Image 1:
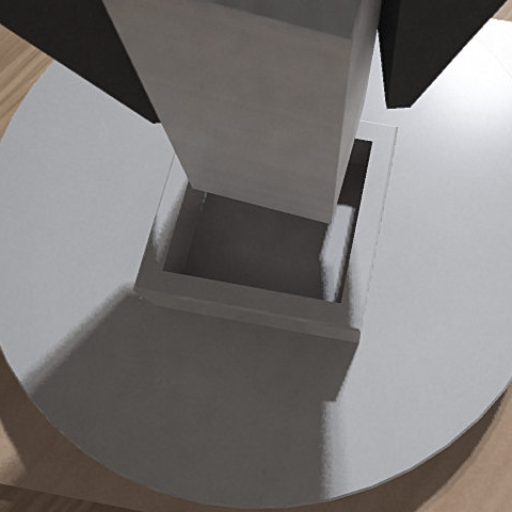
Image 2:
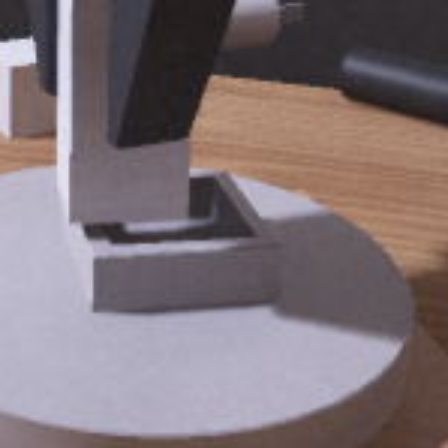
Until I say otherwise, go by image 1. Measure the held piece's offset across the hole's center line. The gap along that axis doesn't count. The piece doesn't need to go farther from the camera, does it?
No, it doesn't.
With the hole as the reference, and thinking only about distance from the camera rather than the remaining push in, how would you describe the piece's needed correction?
Closer to the camera
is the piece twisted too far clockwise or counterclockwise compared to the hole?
clockwise
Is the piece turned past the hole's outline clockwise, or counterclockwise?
clockwise
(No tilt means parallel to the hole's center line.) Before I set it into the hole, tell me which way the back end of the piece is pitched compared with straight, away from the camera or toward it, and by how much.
Toward the camera by 2°
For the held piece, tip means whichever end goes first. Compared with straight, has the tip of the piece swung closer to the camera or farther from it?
farther
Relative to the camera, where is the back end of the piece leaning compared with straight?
Toward the camera
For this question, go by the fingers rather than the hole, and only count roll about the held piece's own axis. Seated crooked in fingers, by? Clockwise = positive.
+18°
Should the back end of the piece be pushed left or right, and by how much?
Left, 4°
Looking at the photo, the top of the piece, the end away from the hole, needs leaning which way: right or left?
left
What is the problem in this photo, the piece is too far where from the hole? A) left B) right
B
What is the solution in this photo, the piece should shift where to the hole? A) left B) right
A
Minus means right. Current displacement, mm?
-4 mm
